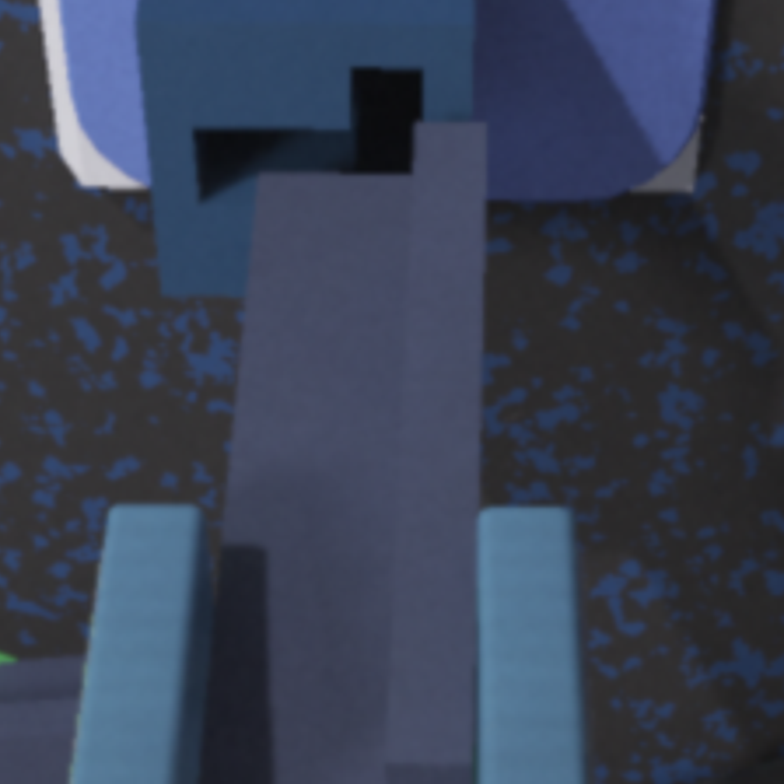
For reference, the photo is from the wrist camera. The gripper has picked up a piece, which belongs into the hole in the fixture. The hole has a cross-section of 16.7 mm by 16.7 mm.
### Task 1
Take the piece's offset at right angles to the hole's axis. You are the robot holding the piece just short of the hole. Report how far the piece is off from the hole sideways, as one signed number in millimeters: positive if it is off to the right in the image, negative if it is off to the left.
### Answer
+4.8 mm
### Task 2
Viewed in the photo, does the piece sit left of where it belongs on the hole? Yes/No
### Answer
No
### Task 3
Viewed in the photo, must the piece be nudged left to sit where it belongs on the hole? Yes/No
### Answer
Yes
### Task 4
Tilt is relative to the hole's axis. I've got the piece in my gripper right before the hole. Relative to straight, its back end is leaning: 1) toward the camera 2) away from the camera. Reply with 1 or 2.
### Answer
2
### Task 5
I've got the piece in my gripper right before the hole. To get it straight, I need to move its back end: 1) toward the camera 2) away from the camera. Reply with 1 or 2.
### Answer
1
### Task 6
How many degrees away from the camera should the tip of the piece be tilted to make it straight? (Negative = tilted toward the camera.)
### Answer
8°
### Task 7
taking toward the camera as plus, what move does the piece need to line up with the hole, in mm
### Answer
+2.3 mm
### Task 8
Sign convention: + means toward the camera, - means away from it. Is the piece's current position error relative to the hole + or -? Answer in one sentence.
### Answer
The error is -.
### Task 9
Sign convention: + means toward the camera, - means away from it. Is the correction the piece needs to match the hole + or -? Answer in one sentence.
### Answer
The correction is +.
